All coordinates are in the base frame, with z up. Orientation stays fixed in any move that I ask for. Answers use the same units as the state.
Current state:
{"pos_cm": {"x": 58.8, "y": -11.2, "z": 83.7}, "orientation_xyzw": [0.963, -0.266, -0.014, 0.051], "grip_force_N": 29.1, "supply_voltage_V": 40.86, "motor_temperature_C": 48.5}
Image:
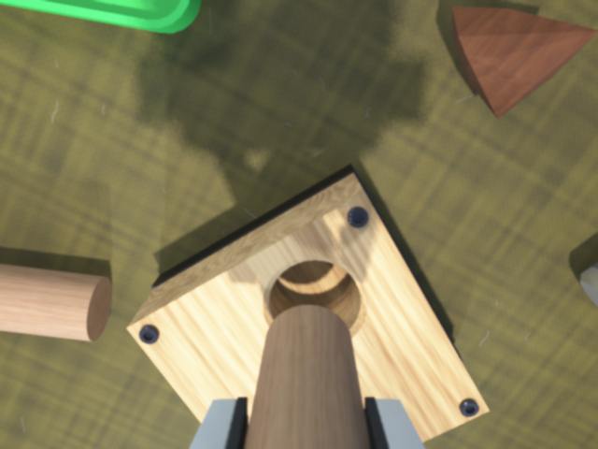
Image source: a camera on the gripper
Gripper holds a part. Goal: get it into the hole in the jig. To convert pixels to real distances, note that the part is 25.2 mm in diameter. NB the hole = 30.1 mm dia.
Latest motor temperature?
48.5 C
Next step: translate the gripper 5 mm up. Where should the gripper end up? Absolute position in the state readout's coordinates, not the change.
{"x": 58.8, "y": -11.2, "z": 84.2}
